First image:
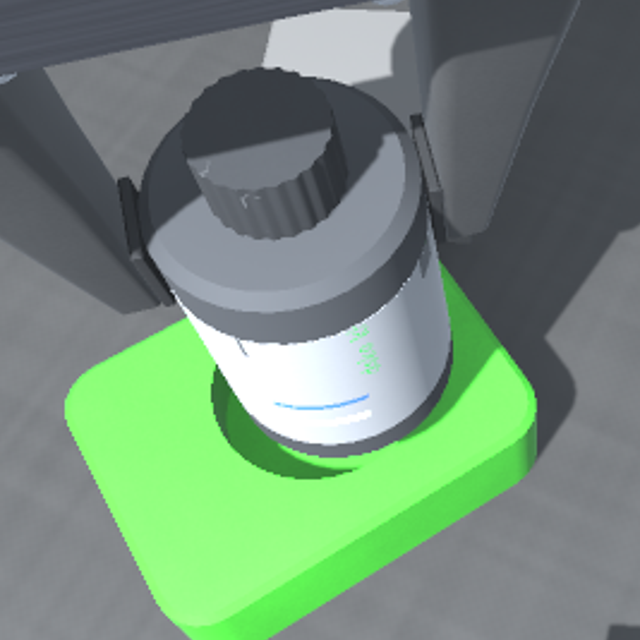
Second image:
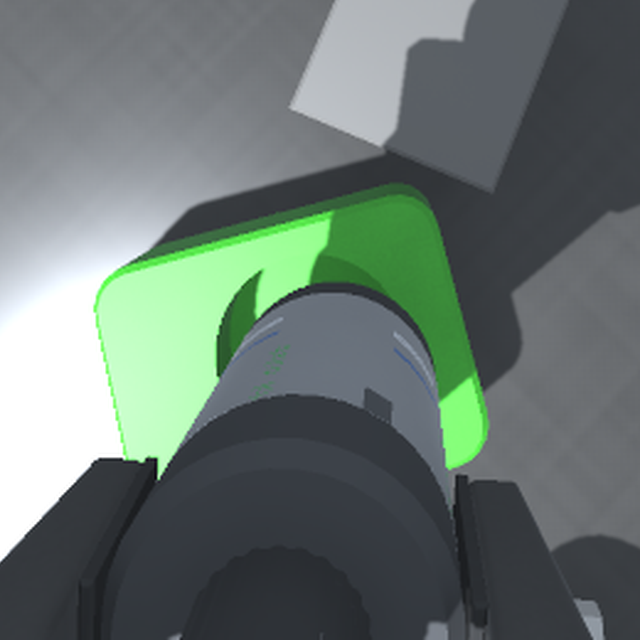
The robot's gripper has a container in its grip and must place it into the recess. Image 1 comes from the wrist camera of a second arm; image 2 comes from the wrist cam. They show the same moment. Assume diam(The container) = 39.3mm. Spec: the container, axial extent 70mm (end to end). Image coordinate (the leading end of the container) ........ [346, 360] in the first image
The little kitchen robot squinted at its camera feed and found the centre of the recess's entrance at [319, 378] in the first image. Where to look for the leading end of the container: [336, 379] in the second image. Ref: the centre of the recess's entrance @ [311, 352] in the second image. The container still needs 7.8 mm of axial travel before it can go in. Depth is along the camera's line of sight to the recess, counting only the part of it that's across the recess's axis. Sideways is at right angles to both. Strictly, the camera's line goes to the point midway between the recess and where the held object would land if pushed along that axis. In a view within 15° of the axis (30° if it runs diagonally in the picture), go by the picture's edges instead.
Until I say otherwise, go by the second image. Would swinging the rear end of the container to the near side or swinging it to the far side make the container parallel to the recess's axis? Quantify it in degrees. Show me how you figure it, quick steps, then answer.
If it were straight, the container would be seen about 23° from end-on
It's seen about 25° from end-on
Its rear end leans 25 - 23 = 2° to the far side, so its leading end points to the near side
Answer: 2 degrees to the near side
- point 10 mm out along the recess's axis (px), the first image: [309, 354]
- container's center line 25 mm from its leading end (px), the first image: [321, 294]
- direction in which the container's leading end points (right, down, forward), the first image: [0.01, 0.47, 0.88]
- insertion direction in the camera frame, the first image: [0.01, 0.50, 0.87]
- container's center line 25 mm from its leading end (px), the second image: [319, 454]
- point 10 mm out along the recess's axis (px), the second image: [304, 372]
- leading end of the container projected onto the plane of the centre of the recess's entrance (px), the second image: [339, 363]
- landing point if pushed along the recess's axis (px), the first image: [352, 379]

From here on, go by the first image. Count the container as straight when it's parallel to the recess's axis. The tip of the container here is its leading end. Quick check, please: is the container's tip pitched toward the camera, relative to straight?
No

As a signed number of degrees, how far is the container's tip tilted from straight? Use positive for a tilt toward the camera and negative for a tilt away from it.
-2°
